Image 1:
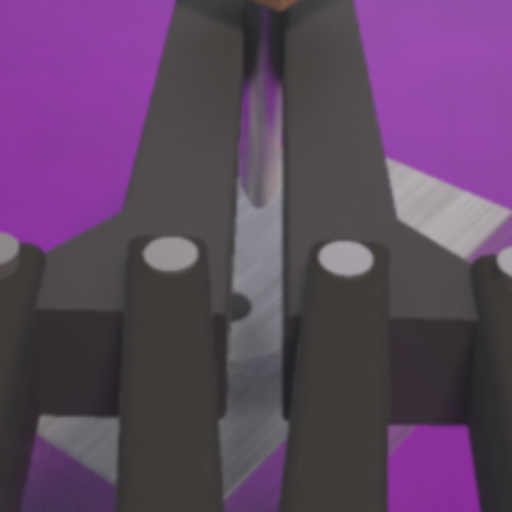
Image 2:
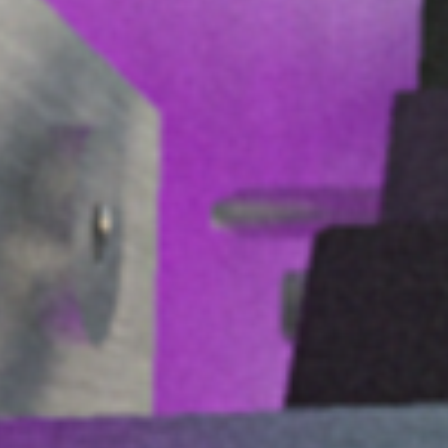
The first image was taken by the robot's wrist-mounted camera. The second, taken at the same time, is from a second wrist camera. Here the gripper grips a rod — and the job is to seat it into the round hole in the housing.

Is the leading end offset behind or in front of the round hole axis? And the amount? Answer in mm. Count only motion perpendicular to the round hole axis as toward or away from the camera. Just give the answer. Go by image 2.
behind, 9.8 mm
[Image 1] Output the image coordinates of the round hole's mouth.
[228, 305]
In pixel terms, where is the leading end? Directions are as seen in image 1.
[259, 202]
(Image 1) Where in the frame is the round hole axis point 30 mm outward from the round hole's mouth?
[232, 91]
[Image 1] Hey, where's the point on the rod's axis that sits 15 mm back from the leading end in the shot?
[262, 101]
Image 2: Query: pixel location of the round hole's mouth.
[99, 233]
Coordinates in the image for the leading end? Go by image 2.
[213, 213]
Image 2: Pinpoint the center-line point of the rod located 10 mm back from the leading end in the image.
[319, 212]
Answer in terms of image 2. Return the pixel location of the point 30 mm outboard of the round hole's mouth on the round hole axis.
[438, 223]
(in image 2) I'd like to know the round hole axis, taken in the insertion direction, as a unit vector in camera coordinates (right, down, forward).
[-1.00, 0.03, 0.02]
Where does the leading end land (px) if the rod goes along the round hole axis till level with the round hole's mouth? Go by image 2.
[123, 216]
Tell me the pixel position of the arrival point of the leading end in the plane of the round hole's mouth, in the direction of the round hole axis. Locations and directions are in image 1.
[257, 258]
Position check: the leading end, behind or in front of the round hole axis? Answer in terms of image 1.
behind
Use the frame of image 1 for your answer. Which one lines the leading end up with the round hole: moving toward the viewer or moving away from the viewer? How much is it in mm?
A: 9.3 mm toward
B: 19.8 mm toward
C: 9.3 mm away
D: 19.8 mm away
A
